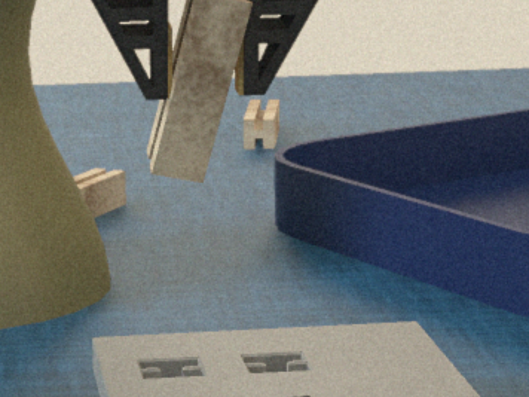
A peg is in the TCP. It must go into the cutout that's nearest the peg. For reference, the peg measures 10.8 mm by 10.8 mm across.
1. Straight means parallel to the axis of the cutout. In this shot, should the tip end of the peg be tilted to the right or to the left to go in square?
It should be tilted to the right.
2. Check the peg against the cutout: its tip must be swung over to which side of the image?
Right
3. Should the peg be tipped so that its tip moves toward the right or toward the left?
Its tip should move toward the right.
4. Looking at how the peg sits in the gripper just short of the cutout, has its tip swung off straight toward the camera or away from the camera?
Its tip has swung 14° away from the camera.
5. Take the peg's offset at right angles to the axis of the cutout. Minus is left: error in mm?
2 mm
